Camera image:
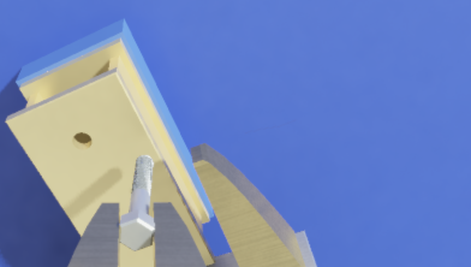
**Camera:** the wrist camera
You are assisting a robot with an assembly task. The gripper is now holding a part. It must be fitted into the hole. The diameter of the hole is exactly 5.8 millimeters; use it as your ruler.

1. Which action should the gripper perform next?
Swing the part's tail end 3 degrees to the right and 5 degrees further from the camera, pivoting on its leading end. Move the part 18.3 mm to the left. Then guide it straight in.
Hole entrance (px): (82, 141)
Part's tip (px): (144, 162)
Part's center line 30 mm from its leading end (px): (138, 219)
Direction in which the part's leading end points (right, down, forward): [0.10, -0.48, 0.87]
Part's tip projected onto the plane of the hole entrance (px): (144, 147)
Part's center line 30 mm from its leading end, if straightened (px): (143, 229)
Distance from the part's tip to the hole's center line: 18.3 mm
